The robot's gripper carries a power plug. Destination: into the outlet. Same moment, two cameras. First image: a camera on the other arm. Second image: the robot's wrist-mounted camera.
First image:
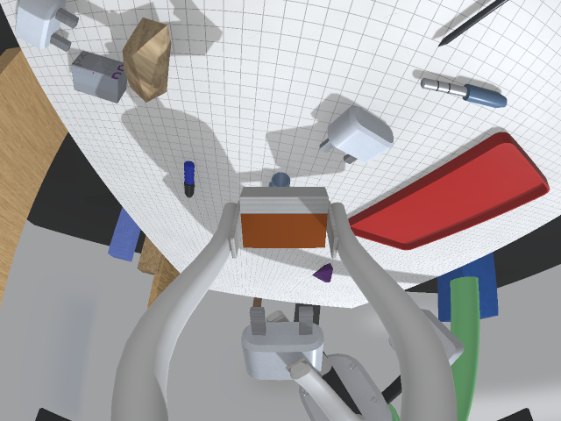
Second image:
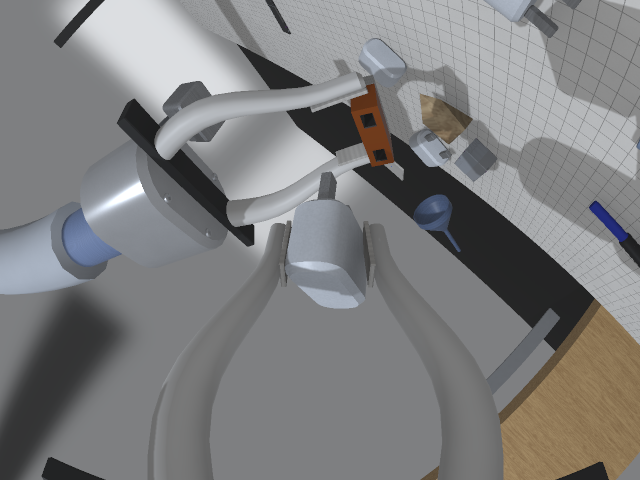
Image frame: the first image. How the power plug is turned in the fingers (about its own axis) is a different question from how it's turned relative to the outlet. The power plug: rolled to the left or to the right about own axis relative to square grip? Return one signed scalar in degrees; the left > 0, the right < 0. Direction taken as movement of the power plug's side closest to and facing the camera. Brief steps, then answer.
Across its tip, its midline runs from [249, 309] to [312, 308]
Square in the fingers, that would run from [250, 316] to [310, 301]
So it's rolled about 20° to the left
Answer: 20
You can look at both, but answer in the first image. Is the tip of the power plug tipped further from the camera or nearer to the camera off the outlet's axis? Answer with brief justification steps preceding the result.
Tip at [281, 309]
30 mm back along its center line: [283, 352]
If it were straight, that would be at [281, 348]
The difference has a component of 4.0 px nearer to the camera
At about 1.51 px/mm, that's 4.0 / 1.51 = 2.6 mm
Its tail end leans asin(2.6 / 30) = 5° that way, so its tip points further from the camera
Answer: Further
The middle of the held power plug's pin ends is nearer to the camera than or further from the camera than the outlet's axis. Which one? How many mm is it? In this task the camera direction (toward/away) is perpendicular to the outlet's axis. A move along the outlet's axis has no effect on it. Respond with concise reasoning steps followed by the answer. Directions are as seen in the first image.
The first image: tip at [281, 309], outlet at [284, 241]
The second image: tip at [338, 193], outlet at [374, 139]
Let g be the gap along the axis, d the offset away from the first image's camera, and s the offset to the right in the first image
s ≈ -1.4 mm
In the first image it looks 30.7 mm out along the axis: 0.85 g - 0.53 d = 30.7
In the second image it looks -16.6 mm across the axis (right is positive): 0.99 d - 0.15 s = -16.6
Solving: g = 25.5 mm, d = -17.0 mm
Answer: Nearer, 17.0 mm
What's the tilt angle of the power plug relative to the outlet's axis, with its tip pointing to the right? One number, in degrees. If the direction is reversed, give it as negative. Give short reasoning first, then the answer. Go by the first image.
Tip at [281, 309]
30 mm back along its center line: [283, 352]
If it were straight, that would be at [281, 348]
The difference has a component of 1.4 px to the right
At about 1.97 px/mm, that's 1.4 / 1.97 = 0.7 mm
Its tail end leans asin(0.7 / 30) = 1° that way, so its tip points to the left
Answer: -1
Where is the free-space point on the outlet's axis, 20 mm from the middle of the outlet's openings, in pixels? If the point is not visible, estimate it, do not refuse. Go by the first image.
[284, 276]
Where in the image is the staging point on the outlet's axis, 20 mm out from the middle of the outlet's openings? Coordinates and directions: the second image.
[378, 173]
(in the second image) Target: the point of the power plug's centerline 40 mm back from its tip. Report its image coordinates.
[327, 286]
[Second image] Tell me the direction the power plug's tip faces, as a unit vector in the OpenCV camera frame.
[0.12, -0.86, 0.51]
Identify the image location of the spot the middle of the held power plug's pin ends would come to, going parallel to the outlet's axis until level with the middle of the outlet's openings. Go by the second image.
[338, 148]
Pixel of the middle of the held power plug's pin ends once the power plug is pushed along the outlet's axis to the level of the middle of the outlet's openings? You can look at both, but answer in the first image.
[281, 263]
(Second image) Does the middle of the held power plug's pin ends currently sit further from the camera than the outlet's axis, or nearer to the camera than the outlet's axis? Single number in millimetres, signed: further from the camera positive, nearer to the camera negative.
5.3
